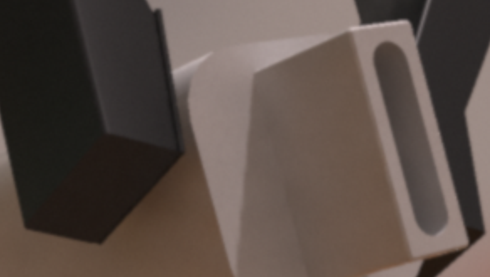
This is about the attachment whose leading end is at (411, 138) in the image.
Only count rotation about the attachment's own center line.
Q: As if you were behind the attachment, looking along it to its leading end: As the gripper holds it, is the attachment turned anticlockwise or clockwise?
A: Clockwise

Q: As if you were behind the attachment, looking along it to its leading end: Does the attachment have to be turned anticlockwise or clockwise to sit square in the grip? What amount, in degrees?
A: 22° anticlockwise

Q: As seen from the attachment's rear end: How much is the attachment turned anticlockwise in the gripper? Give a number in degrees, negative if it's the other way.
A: -22

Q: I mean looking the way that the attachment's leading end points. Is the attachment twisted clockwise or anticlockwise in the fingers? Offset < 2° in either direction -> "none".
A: Clockwise
